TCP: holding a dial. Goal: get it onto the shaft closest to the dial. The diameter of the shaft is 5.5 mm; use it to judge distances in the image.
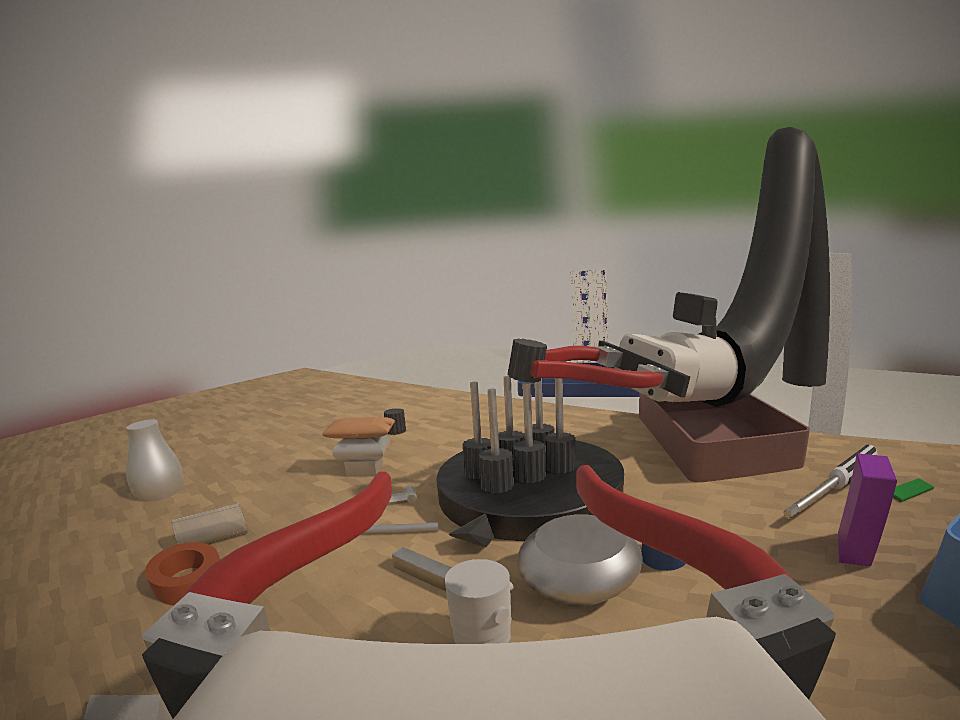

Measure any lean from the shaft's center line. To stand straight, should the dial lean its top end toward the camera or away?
away
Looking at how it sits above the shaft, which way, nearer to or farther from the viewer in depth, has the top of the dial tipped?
Toward the viewer
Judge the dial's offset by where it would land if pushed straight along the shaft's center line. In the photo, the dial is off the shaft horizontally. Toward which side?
The left side
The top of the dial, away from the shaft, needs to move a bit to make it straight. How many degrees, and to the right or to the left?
12.4° to the left
